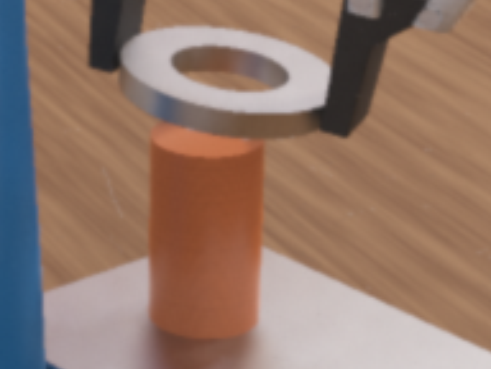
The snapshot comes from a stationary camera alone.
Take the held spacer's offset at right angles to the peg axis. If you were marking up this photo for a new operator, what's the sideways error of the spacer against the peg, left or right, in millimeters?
Right, 3.8 mm
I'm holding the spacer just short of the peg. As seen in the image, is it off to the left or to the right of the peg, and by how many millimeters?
To the right, 3.8 mm
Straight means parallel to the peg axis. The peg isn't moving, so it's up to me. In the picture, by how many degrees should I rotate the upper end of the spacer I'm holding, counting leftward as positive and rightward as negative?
7°
